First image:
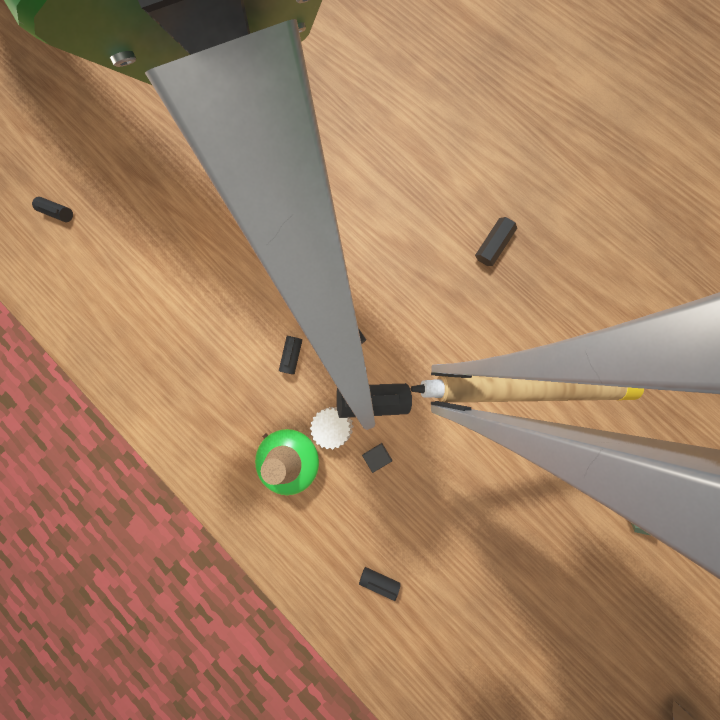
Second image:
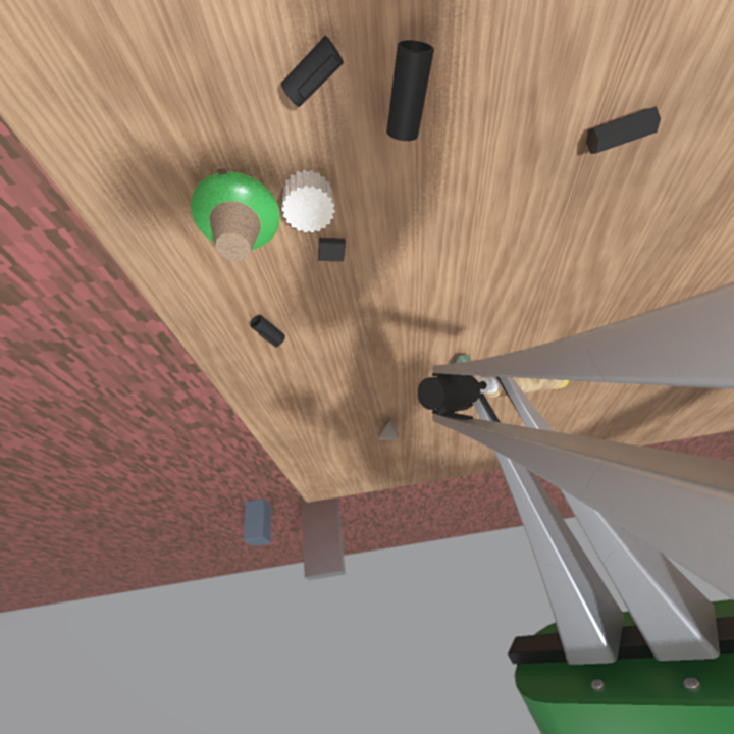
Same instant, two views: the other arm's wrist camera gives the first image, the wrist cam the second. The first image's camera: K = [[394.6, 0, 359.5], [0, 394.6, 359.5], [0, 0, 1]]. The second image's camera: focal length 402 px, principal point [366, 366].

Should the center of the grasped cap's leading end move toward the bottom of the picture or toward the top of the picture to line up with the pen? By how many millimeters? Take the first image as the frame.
up, 4.2 mm

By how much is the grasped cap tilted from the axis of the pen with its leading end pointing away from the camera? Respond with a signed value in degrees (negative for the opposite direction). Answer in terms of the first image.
-1

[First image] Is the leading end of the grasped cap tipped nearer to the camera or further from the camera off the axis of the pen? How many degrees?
nearer, 1°

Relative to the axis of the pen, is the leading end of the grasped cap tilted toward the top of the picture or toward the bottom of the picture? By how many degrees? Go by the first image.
up, 2°

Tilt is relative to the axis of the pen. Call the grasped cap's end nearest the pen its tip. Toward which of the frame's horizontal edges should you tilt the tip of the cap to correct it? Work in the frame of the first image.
Toward the bottom edge
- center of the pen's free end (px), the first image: [411, 388]
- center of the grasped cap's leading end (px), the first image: [406, 398]
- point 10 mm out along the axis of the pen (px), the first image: [389, 389]
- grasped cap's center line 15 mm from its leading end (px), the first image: [373, 400]
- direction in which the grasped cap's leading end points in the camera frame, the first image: [0.97, -0.02, 0.22]
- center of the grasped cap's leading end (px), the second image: [467, 389]
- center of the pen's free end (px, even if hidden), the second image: [477, 385]
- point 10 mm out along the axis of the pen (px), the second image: [467, 386]
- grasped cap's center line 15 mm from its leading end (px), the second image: [450, 391]
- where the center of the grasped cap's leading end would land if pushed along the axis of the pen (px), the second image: [470, 389]
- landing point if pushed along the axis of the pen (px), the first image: [411, 398]
